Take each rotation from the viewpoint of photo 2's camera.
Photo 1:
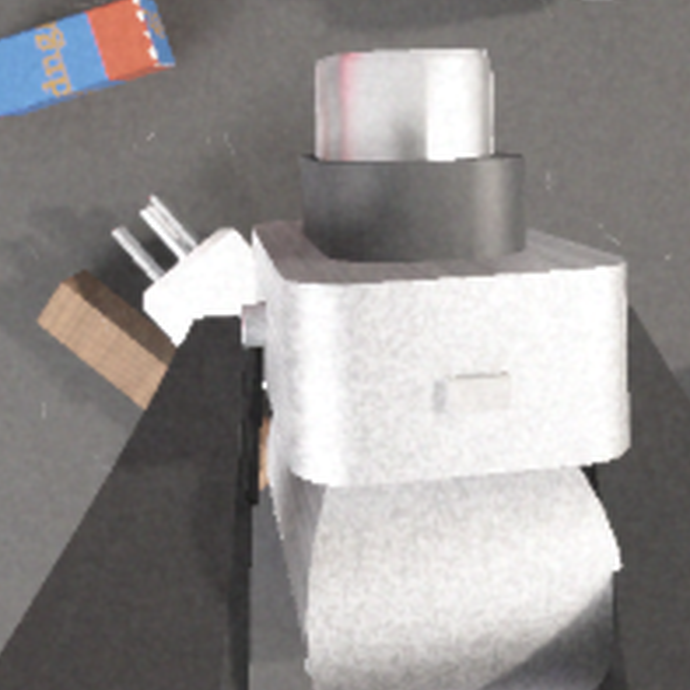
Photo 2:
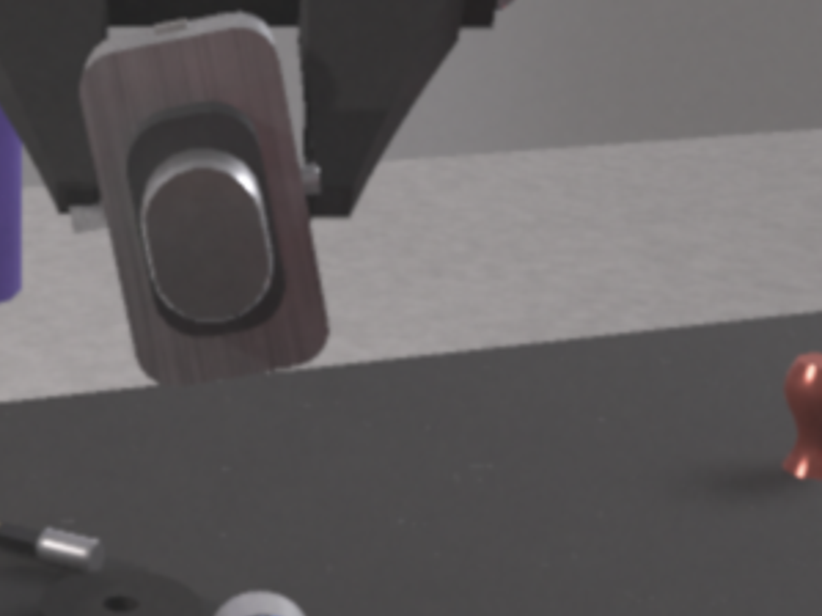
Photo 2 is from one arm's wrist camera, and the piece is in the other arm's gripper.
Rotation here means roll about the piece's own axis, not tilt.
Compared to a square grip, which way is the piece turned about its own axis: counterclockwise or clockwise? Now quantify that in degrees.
counterclockwise, 12°
